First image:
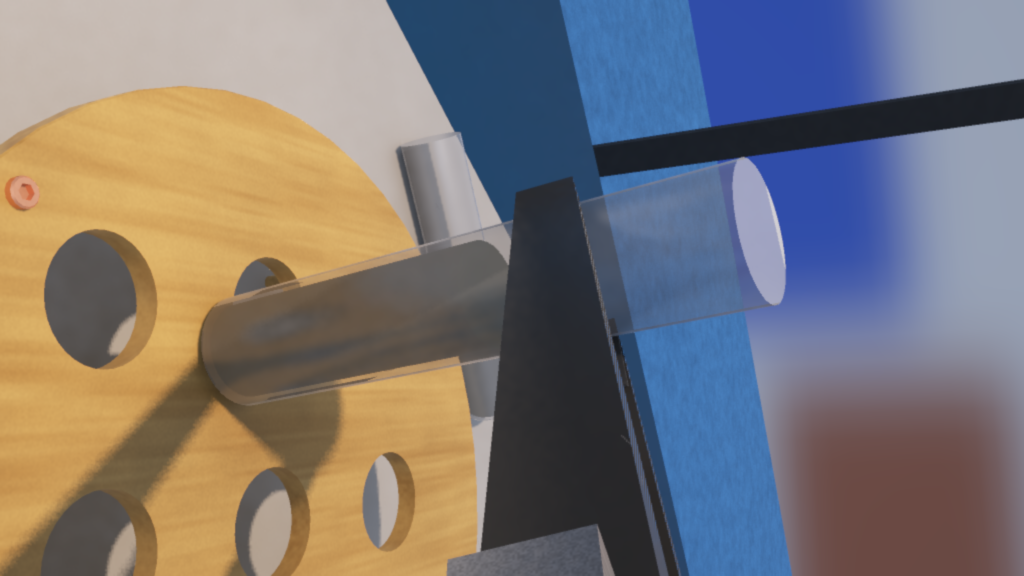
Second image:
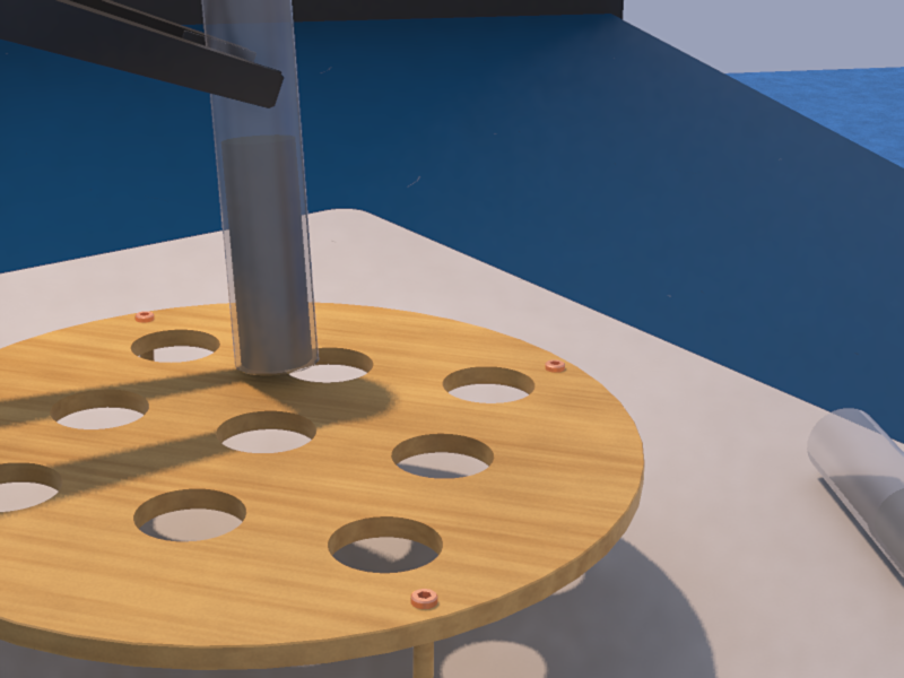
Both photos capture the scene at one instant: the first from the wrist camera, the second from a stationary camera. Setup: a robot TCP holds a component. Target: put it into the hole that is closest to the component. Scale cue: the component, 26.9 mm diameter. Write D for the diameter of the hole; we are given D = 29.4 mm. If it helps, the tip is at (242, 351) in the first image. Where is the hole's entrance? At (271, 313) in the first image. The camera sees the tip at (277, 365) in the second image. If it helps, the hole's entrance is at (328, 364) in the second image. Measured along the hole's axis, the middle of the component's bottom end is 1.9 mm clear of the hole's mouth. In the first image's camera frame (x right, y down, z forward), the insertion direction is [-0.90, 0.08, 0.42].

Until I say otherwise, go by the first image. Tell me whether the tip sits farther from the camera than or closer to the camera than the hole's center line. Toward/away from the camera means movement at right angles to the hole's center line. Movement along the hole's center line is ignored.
Closer
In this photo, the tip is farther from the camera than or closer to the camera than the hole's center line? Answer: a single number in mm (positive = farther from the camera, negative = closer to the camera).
-14.5
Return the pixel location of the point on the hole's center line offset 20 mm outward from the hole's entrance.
(335, 308)
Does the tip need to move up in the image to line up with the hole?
Yes
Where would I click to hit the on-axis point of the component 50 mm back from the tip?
(404, 313)
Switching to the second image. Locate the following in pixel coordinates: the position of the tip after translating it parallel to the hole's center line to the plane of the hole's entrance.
(277, 370)
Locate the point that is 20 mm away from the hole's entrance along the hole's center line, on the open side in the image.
(327, 306)
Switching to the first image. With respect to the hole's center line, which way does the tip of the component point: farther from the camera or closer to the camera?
Farther
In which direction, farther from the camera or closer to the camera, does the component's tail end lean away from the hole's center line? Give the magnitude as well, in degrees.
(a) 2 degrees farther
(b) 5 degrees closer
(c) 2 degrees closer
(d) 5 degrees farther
b
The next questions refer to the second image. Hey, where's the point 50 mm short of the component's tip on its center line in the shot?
(264, 210)
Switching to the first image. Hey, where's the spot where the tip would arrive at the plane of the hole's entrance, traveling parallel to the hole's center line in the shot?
(235, 351)
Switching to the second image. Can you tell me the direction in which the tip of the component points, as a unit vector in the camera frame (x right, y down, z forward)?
[0.05, 0.97, 0.25]
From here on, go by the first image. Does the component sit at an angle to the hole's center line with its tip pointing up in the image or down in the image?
Down
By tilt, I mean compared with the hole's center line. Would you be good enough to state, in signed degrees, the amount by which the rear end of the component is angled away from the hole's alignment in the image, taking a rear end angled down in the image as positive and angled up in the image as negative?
-7°
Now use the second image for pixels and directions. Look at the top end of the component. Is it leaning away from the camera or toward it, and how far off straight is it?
Away from the camera, 8 degrees
